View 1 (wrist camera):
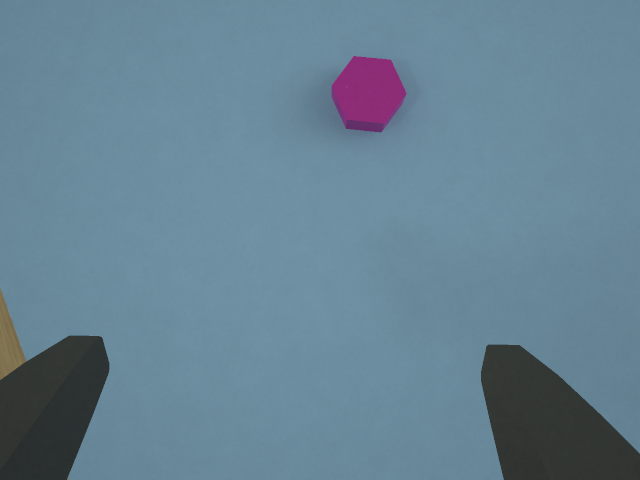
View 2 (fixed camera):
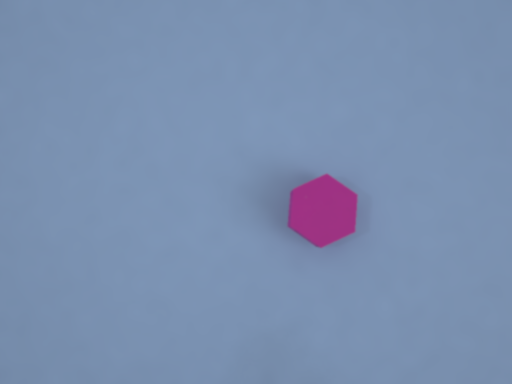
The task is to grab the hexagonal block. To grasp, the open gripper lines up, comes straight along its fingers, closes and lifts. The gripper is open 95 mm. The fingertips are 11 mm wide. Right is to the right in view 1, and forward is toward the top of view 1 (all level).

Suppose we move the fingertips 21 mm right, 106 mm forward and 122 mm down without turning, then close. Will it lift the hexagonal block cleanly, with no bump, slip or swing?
No.

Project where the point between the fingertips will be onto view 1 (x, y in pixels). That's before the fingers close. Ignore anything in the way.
(354, 99)

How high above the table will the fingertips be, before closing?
20 mm
